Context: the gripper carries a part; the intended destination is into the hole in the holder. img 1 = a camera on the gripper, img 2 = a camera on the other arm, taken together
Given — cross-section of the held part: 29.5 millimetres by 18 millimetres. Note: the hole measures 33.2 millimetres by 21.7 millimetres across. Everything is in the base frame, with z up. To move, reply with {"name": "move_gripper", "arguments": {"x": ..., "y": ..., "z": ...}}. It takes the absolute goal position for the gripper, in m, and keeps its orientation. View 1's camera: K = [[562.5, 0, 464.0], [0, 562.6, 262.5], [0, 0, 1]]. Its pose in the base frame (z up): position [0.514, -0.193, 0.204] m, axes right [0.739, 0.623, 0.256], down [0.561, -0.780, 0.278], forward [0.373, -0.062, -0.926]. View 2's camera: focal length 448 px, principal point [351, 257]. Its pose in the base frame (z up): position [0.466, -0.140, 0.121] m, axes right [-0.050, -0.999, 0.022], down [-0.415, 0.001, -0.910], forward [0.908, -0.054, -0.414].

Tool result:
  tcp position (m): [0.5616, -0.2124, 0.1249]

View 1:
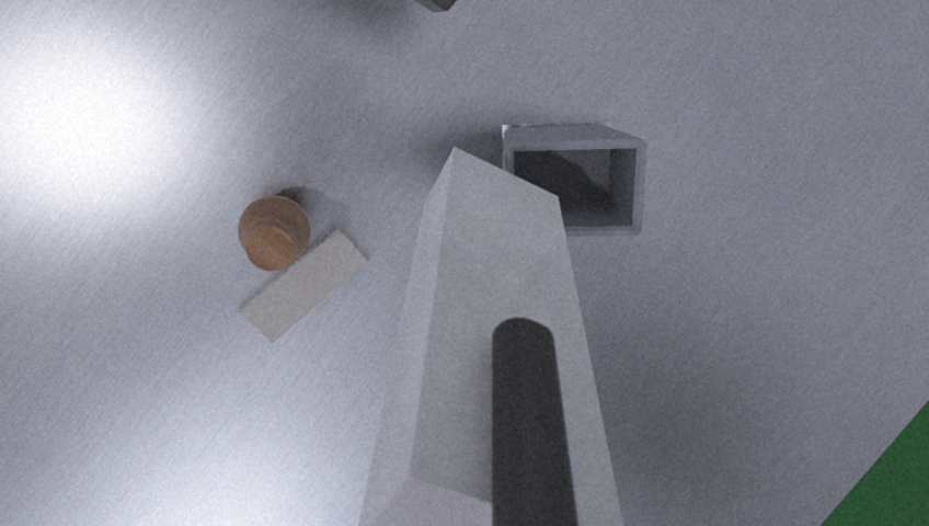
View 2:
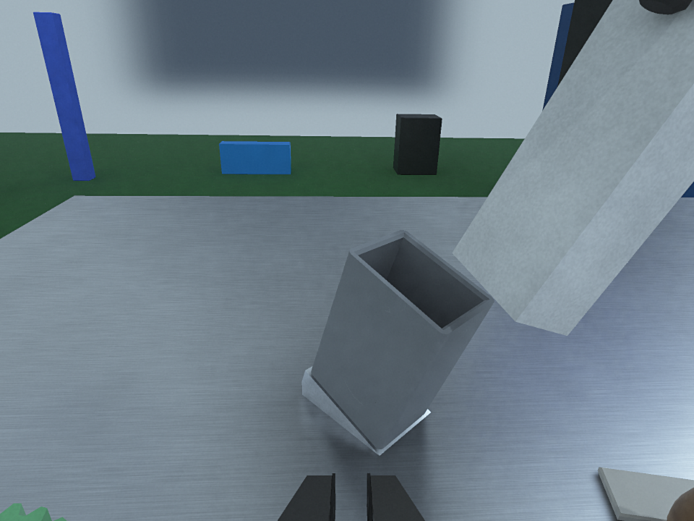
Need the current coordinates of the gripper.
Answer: [0.5616, -0.2124, 0.1249]
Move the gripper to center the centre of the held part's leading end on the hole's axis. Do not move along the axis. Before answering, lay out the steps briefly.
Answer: Now at [0.5616, -0.2124, 0.1249]
Move by [0.0162, 0.0145, 0.0074]
x: 0.5616 + 0.0162 = 0.5778
y: -0.2124 + 0.0145 = -0.1979
z: 0.1249 + 0.0074 = 0.1323
Answer: {"name": "move_gripper", "arguments": {"x": 0.5778, "y": -0.1979, "z": 0.1323}}
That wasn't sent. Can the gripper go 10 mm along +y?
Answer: {"name": "move_gripper", "arguments": {"x": 0.5616, "y": -0.2024, "z": 0.1249}}
